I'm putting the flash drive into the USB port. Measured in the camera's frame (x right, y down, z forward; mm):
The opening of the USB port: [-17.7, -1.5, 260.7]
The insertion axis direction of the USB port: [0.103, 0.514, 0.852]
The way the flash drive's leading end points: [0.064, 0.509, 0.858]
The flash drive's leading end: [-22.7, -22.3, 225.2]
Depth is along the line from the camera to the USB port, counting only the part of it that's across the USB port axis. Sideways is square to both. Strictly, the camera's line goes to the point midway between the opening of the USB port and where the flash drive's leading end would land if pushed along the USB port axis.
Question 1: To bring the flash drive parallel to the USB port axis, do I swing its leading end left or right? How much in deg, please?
right, 2 degrees

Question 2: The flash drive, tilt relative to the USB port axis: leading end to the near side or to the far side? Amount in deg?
far side, 1 degree

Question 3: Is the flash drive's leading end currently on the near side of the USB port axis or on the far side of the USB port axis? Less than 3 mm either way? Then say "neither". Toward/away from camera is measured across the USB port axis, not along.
neither

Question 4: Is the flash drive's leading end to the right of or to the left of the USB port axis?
left
